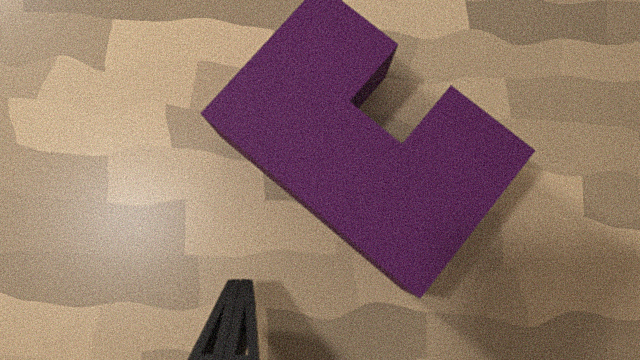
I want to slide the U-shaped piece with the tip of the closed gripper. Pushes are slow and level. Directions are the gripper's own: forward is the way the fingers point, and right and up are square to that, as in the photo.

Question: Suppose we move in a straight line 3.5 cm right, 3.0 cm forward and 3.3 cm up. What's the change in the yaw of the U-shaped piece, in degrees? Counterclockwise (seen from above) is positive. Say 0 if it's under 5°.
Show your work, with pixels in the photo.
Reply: The push goes from (242, 294) to (367, 137).
In the photo, it goes mostly up.
The center of mass is at (359, 146).
The push's line passes through the center of mass.
Pushing up, through the center of mass, slides it with almost no turn.
Answer: 0

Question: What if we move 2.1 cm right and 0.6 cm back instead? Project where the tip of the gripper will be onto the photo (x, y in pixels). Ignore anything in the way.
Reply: (319, 312)
